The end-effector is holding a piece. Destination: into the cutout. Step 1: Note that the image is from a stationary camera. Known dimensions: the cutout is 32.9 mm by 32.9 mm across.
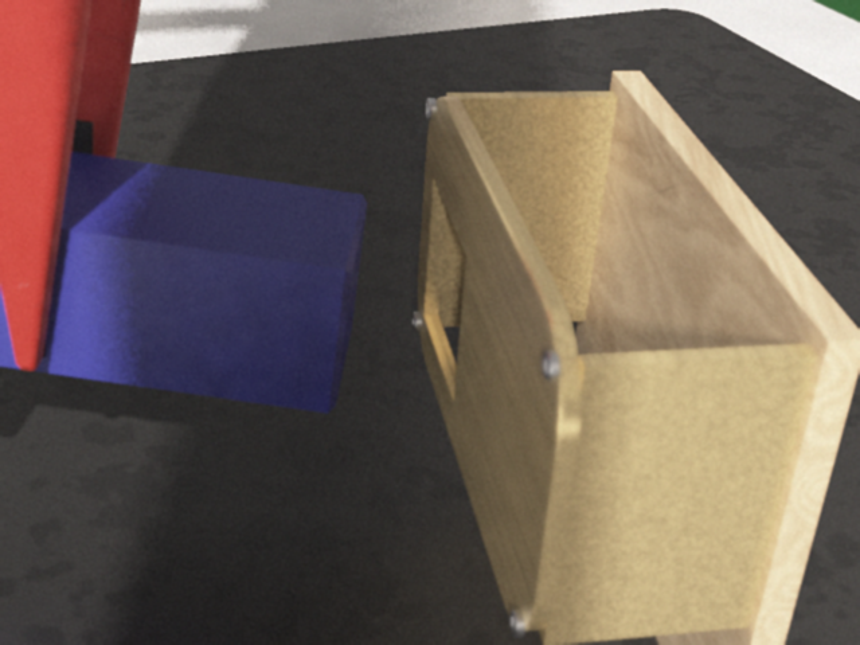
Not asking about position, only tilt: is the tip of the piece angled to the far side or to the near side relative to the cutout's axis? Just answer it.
near side
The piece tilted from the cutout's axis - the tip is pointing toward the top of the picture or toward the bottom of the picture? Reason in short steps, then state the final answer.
Tip at [351, 302]
50 mm back along its center line: [103, 266]
If it were straight, that would be at [94, 312]
The difference has a component of 46.6 px toward the top of the picture
At about 5.1 px/mm, that's 46.6 / 5.1 = 9.1 mm
Its back end leans asin(9.1 / 50) = 10° that way, so its tip points toward the bottom of the picture
Final answer: down
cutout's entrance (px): [443, 288]
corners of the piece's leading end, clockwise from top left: [367, 203], [351, 327], [335, 405], [351, 273]
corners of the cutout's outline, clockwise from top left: [433, 178], [466, 255], [453, 401], [424, 315]
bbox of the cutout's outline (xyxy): [424, 178, 466, 401]
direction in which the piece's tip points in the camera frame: [0.99, 0.14, 0.02]
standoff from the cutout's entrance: 18.5 mm
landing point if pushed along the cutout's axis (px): [442, 298]
